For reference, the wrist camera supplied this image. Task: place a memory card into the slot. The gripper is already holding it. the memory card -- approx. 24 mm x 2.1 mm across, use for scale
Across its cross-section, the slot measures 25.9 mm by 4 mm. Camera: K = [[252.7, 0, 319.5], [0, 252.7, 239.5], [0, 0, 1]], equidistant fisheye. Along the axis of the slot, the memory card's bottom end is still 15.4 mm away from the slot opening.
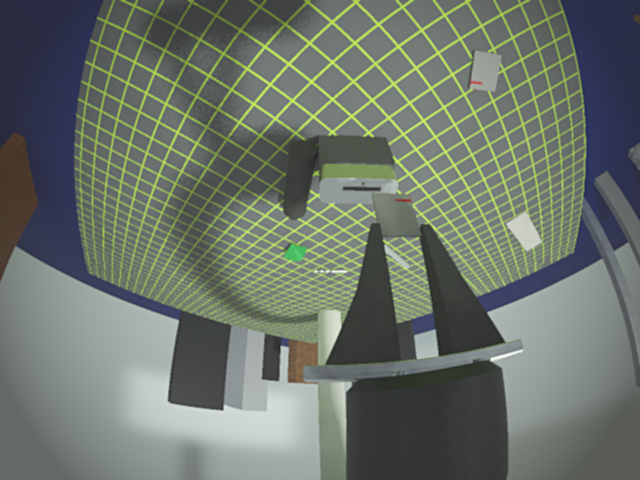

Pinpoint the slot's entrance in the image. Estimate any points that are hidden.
(362,189)
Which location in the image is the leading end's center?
(390,194)
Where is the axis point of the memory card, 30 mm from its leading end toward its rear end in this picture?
(400,233)
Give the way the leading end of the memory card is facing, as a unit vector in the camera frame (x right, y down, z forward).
[0.00, -0.83, 0.56]
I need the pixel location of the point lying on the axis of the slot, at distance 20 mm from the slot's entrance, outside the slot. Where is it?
(365,211)
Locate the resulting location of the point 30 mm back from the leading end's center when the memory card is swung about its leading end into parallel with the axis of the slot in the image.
(400,233)
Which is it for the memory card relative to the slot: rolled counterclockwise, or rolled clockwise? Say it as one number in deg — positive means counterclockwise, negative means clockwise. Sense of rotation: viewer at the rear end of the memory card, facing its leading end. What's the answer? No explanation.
0
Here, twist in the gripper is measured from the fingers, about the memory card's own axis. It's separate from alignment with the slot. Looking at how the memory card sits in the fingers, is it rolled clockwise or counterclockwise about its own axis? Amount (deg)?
0°
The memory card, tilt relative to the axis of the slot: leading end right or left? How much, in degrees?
0°
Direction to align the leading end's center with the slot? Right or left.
Left
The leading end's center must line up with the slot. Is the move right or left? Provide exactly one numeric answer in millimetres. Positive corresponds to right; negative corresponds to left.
-17.7
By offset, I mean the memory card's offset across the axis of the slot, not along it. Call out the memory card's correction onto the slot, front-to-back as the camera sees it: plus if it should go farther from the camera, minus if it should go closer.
+6.4 mm
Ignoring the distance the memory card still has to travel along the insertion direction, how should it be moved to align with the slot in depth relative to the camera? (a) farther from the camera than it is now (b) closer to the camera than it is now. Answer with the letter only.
a
